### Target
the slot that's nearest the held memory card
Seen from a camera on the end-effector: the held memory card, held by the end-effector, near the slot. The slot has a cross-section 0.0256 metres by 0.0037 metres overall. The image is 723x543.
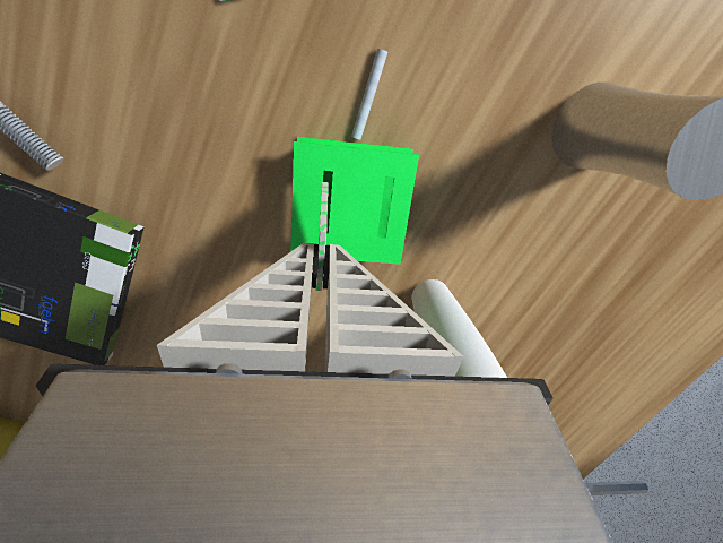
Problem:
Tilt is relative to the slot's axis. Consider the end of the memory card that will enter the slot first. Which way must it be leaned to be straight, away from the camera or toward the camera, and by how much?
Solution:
Away from the camera, 12°

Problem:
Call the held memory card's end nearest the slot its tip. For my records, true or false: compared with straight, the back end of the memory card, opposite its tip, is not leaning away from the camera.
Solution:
False

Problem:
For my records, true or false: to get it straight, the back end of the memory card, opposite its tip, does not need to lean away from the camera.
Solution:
True

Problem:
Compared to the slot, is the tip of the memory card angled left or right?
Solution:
Left.

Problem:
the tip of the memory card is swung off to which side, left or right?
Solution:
left

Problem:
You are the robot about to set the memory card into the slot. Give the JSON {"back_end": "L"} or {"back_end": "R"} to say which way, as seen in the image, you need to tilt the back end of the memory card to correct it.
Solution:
{"back_end": "L"}

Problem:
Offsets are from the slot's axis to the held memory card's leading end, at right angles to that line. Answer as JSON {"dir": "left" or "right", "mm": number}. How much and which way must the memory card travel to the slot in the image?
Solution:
{"dir": "right", "mm": 0.8}

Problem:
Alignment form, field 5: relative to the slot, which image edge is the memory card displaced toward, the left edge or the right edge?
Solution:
Left edge

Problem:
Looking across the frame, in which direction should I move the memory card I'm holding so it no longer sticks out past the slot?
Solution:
To the right.
